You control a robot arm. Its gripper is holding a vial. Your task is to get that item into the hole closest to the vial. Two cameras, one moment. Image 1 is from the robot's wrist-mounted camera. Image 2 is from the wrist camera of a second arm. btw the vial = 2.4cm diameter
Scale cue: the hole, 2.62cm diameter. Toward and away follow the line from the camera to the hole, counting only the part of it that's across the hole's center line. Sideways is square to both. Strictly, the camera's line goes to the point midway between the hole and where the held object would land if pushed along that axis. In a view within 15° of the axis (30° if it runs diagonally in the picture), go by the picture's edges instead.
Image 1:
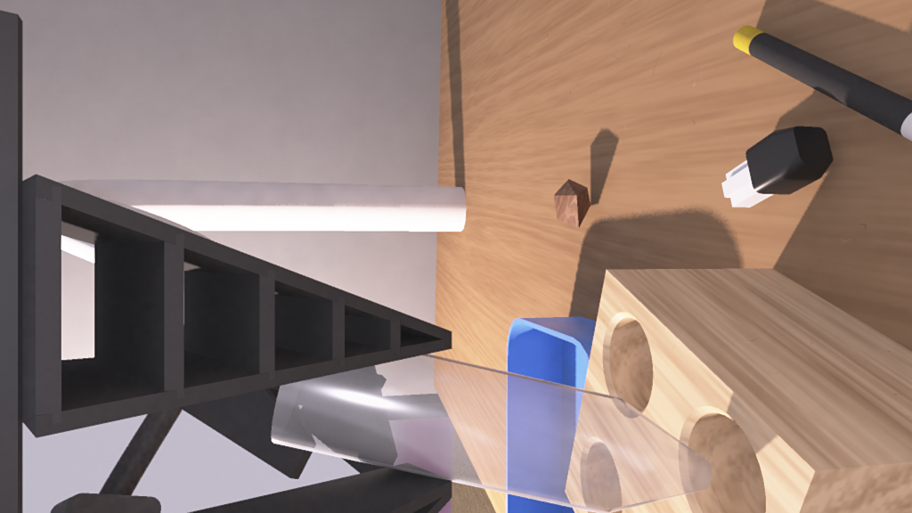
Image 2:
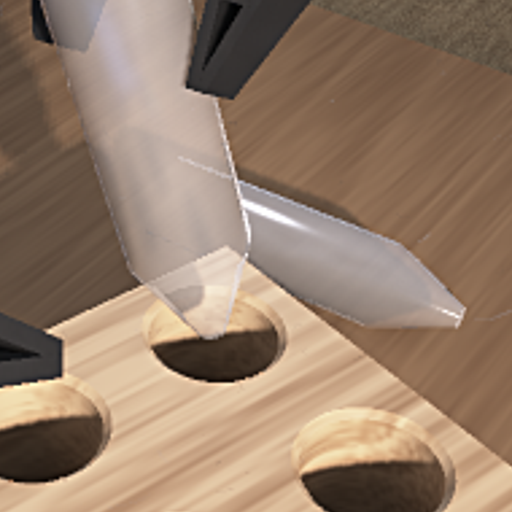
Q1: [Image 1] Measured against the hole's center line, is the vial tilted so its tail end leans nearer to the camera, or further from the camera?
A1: further

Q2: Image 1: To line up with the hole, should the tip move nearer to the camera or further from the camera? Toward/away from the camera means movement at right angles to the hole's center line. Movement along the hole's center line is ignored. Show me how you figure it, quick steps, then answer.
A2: Image 1: tip at (704, 475), hole at (717, 476)
Image 2: tip at (211, 328), hole at (214, 331)
Let g be the gap along the axis, d the offset away from image 1's camera, and s the offset downward in image 1
s ≈ -0.5 mm
In image 1 it looks 2.4 mm out along the axis: 0.83 g + 0.55 d = 2.4
In image 2 it looks 0.6 mm out along the axis: 0.75 g - 0.67 d - 0.01 s = 0.6
Solving: g = 2.0 mm, d = 1.3 mm
=> nearer

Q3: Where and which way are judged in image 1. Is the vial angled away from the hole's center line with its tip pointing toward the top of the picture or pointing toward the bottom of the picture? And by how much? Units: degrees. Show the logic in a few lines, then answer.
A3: Tip at (704, 475)
50 mm back along its center line: (479, 424)
If it were straight, that would be at (479, 495)
The difference has a component of 71.3 px toward the top of the picture
At about 5.2 px/mm, that's 71.3 / 5.2 = 13.7 mm
Its tail end leans asin(13.7 / 50) = 16° that way, so its tip points toward the bottom of the picture
=> 16 degrees down

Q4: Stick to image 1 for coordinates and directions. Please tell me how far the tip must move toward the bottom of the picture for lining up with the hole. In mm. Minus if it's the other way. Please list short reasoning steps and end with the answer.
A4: Tip at (704, 475), hole at (717, 476)
Gap along the axis ≈ 2.0 mm
Pushed straight in, it lands at (713, 474)
Its miss has a component of 2.5 px toward the top of the picture
Scale that way ≈ 5.09 px/mm
Offset = 2.5 / 5.09 = 0.5 mm
=> +0.5
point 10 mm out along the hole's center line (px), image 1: (675, 480)
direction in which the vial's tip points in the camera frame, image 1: [0.97, 0.23, 0.06]
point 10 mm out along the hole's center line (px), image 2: (217, 293)
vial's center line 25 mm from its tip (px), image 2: (184, 232)
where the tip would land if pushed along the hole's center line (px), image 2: (211, 335)
